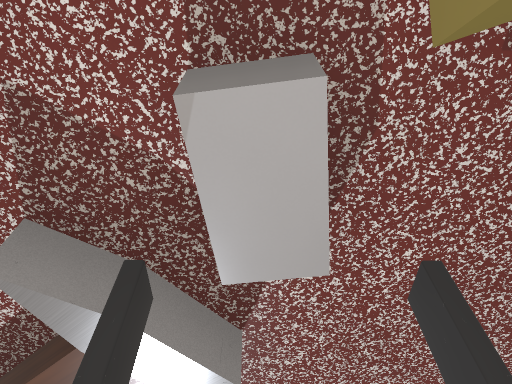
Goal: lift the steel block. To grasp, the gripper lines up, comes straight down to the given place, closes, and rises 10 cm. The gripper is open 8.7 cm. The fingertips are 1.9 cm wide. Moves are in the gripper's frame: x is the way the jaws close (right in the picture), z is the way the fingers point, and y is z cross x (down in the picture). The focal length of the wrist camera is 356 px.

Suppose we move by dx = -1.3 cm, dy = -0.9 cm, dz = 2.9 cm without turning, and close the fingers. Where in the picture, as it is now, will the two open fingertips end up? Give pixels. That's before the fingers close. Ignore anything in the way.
(129, 206) and (357, 206)

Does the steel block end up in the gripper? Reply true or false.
true
